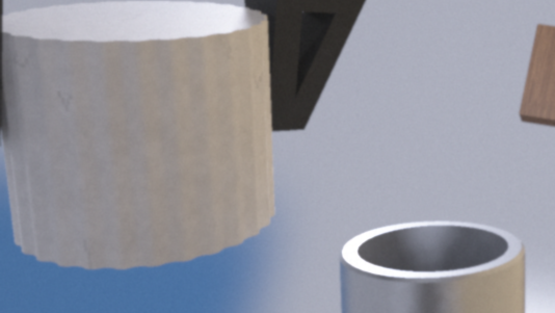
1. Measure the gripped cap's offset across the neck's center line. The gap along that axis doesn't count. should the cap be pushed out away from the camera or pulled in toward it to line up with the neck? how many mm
pulled in toward the camera, 14 mm
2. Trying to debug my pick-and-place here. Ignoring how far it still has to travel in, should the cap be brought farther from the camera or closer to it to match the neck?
Closer
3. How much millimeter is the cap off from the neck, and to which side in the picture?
29 mm to the left
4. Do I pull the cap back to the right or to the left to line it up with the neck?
right
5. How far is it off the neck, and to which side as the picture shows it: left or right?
29 mm to the left
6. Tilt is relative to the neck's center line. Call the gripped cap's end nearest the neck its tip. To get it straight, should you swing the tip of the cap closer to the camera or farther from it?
closer
